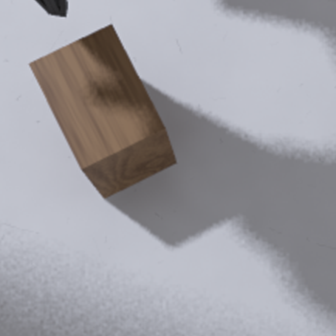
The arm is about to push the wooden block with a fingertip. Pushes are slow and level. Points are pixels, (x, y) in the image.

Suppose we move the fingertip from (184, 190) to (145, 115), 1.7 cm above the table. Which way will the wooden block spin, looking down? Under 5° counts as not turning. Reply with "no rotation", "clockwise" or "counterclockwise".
counterclockwise
